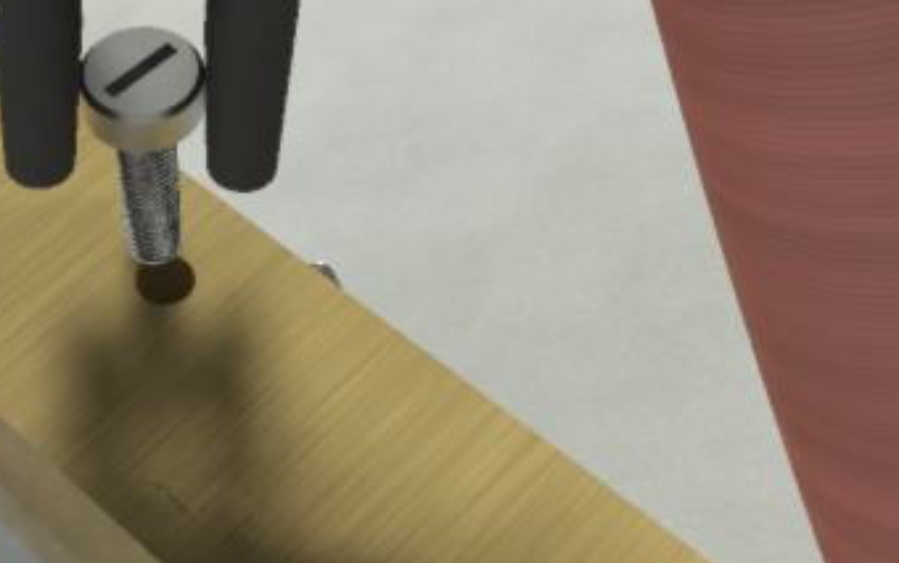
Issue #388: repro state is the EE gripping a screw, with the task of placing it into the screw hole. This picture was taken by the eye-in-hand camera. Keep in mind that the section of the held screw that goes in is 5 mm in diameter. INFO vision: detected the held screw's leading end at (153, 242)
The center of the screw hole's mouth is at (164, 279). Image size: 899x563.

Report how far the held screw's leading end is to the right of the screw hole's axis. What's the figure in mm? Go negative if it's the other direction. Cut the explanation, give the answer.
-0.8

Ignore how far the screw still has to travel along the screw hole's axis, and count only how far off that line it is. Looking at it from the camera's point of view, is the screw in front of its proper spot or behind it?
behind

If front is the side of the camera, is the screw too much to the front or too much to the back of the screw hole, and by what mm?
Too much to the back, 3.8 mm.

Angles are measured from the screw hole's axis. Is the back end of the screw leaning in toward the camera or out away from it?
toward

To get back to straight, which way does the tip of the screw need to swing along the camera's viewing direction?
Toward the camera

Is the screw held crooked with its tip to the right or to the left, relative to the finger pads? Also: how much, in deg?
right, 4°
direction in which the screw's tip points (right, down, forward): [0.08, 0.54, 0.84]
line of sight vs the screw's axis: 34°

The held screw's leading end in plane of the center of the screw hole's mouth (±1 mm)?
yes
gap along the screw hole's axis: 0.2 mm
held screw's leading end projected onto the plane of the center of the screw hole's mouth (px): (154, 244)
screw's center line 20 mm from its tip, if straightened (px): (144, 89)
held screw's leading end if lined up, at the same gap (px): (164, 277)
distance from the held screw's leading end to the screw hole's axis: 3.9 mm
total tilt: 2°
